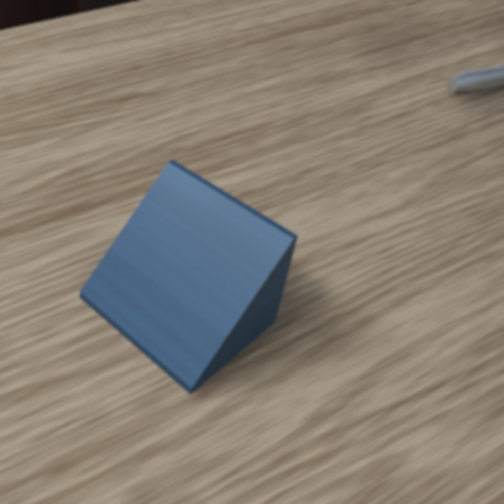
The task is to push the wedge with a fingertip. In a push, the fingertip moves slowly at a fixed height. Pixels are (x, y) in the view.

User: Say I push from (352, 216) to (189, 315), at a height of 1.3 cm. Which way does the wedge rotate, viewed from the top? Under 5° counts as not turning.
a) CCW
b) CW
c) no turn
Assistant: b
